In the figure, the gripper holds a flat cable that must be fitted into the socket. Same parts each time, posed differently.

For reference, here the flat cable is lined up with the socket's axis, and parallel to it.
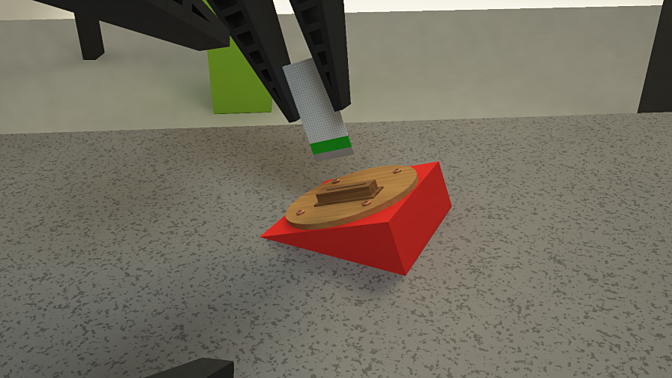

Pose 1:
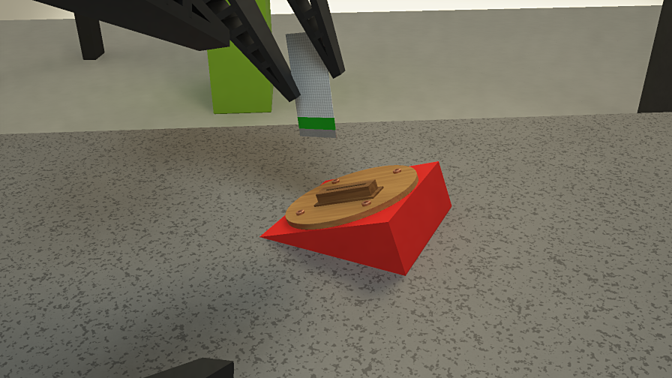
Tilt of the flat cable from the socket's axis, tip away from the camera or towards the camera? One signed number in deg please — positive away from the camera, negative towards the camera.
3
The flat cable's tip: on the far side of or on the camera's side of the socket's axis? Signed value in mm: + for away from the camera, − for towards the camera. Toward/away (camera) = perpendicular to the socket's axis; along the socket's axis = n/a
-1.1
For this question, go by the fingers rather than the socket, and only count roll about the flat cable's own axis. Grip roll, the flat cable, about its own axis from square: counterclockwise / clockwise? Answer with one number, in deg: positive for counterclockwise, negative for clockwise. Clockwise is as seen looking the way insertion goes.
-22
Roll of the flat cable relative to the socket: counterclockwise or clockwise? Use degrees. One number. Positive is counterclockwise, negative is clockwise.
-9
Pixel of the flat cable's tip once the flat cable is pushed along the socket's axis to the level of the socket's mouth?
(336, 190)

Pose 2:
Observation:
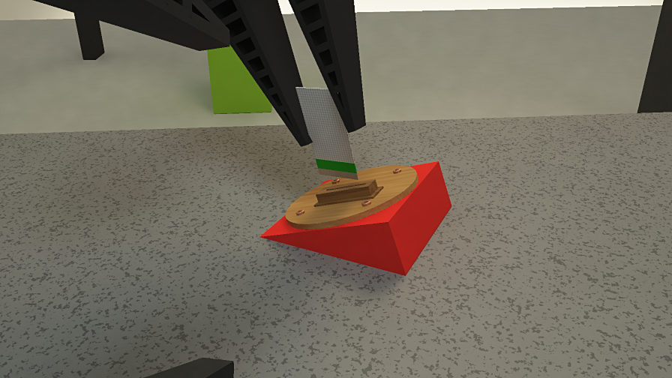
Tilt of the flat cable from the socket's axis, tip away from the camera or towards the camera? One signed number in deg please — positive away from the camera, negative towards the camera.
19
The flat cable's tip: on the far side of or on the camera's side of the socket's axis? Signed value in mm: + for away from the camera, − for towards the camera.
1.6
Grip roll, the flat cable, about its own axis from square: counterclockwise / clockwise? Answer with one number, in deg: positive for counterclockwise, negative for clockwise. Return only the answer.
-3
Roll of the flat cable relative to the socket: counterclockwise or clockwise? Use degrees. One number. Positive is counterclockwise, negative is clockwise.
-6
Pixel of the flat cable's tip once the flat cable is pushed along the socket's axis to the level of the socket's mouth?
(342, 187)

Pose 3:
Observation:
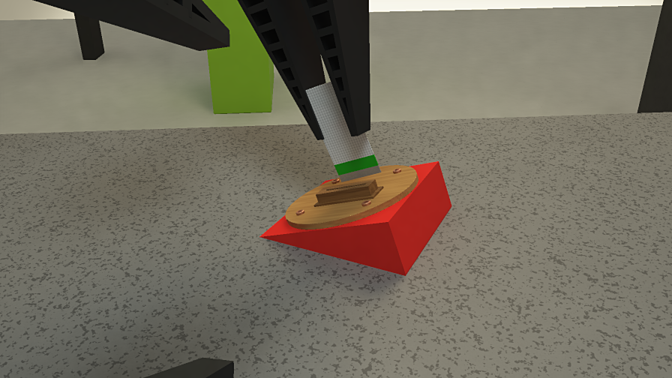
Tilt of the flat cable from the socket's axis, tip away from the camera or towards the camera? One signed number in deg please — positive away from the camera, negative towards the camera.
2
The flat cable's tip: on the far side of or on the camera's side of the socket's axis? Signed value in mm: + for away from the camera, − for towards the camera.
-2.7
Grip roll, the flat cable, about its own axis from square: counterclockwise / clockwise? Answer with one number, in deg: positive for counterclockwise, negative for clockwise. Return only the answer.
19
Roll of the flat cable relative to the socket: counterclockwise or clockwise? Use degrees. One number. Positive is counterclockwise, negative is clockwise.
4
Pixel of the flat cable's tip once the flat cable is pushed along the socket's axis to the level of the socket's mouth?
(362, 182)

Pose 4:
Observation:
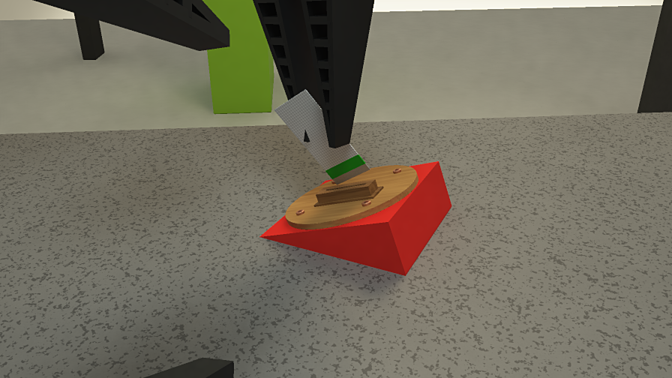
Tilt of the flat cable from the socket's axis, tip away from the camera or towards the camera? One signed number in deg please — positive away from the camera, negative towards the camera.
4
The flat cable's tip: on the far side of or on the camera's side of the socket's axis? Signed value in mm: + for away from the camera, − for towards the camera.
-2.5
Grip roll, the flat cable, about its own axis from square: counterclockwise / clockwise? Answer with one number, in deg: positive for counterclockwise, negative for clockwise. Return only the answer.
24
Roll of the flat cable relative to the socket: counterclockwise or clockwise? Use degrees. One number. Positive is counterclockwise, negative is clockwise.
-2
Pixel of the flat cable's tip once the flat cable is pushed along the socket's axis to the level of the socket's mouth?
(355, 184)

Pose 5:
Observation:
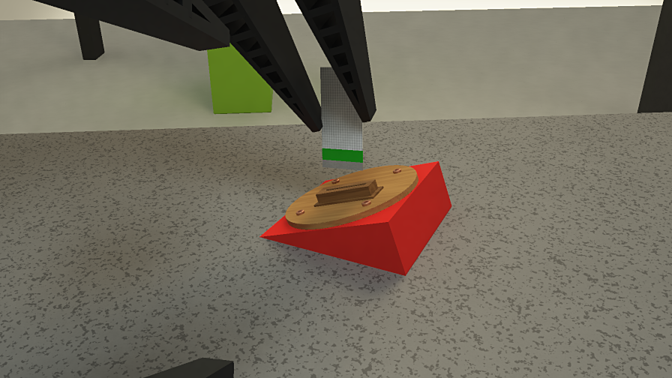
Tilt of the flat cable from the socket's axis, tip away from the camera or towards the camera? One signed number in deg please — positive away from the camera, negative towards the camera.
-2
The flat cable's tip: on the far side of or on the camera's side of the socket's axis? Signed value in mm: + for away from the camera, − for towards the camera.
0.2
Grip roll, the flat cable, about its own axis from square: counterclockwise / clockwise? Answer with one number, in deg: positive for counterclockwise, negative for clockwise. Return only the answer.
1
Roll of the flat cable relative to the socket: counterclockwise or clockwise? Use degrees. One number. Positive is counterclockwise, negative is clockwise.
0
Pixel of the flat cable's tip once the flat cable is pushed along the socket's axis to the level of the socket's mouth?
(348, 185)

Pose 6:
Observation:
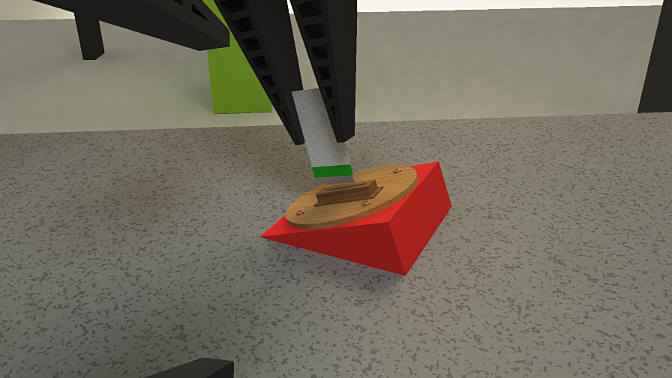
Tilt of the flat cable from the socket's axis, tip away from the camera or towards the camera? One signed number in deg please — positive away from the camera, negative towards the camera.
3
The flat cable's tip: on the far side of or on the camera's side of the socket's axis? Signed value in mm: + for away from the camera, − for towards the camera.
6.0
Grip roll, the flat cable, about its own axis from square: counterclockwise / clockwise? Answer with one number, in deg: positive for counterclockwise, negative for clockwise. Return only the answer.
7
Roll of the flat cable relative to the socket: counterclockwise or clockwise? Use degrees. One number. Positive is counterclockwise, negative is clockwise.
0
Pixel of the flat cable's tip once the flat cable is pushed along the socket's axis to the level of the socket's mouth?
(336, 186)

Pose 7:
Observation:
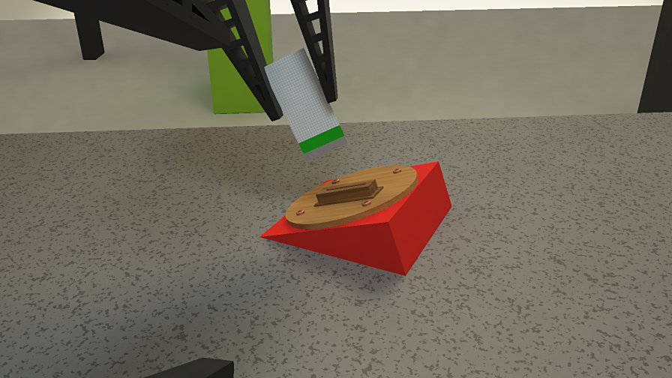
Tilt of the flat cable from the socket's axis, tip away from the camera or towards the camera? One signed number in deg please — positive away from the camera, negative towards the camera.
-4
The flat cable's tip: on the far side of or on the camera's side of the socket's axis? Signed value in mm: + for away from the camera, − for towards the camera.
-1.7
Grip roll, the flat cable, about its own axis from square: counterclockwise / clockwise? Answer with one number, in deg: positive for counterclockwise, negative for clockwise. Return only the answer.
0
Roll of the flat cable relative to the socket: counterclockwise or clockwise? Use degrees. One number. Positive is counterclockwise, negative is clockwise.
22
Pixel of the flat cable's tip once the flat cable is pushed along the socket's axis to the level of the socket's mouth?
(340, 189)
